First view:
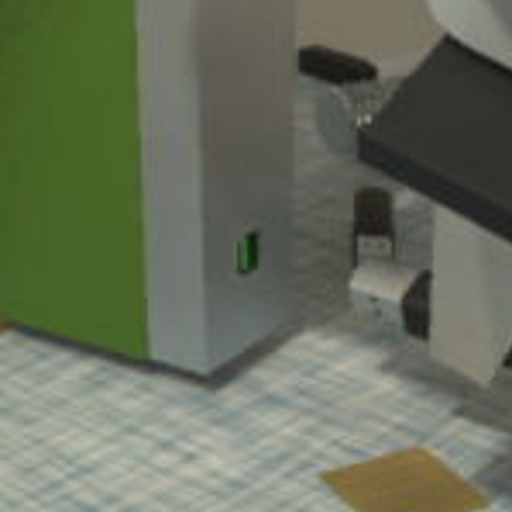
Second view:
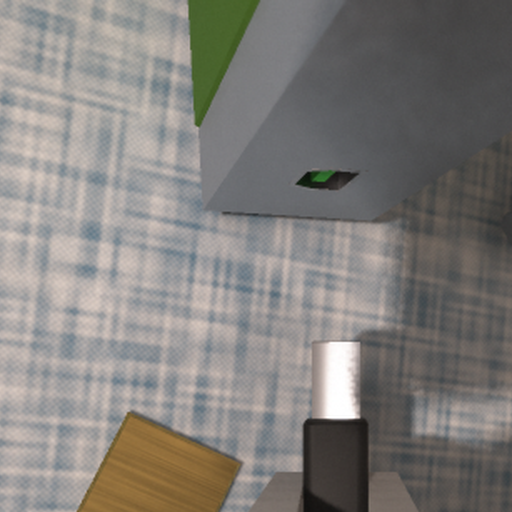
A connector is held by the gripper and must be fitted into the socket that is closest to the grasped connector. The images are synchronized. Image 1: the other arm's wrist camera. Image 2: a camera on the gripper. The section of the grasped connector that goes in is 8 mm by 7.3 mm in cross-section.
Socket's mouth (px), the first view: (247, 254)
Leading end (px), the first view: (359, 284)
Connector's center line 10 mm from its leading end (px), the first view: (405, 298)
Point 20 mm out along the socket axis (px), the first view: (335, 275)
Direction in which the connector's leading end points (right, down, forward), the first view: [-0.84, -0.29, 0.46]
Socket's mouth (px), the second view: (325, 179)
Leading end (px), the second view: (336, 342)
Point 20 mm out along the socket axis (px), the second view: (332, 309)
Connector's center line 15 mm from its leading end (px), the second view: (336, 438)
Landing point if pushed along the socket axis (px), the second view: (327, 182)
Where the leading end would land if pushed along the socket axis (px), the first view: (249, 257)
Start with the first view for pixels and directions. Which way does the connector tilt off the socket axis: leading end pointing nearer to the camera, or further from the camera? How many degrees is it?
Further, 1°
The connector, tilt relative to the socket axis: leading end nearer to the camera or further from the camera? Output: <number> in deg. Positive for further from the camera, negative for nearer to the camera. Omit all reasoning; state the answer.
1
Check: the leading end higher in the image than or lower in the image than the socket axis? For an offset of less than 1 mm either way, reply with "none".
none
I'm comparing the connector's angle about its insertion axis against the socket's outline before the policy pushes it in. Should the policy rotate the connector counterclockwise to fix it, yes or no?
No.
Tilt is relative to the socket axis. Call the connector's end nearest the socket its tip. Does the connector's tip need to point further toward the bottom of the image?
Yes
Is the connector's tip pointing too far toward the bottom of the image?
No
